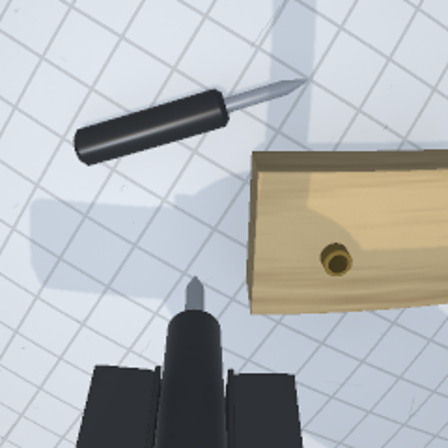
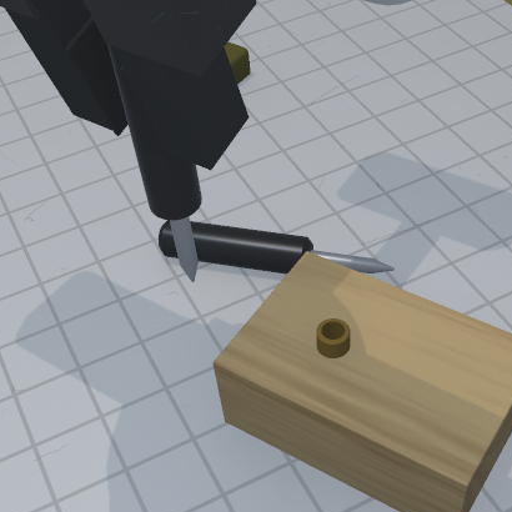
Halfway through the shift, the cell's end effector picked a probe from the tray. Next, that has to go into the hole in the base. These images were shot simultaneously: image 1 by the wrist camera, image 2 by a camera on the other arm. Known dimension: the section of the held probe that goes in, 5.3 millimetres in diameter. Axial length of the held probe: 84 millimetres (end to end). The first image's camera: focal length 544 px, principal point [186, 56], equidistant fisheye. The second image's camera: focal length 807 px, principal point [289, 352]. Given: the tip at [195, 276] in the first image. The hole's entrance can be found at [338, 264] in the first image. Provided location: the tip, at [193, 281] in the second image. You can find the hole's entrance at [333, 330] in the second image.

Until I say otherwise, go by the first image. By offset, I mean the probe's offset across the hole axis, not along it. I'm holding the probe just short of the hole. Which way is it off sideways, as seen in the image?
Left.
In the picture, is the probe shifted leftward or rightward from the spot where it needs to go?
It's shifted leftward.
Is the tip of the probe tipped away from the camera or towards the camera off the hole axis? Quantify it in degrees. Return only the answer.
2 degrees towards
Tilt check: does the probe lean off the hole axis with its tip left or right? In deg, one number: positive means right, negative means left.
-1
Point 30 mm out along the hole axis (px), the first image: [361, 309]
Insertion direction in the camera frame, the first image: [0.05, -0.05, 1.00]
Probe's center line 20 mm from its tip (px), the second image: [182, 232]
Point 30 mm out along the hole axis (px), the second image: [332, 251]
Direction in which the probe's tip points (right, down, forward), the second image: [0.05, 0.59, 0.81]
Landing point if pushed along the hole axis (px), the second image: [193, 281]
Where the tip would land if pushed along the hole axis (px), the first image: [195, 276]
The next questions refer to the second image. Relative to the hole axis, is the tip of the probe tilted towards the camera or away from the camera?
Away
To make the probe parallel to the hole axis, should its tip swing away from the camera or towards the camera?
Towards
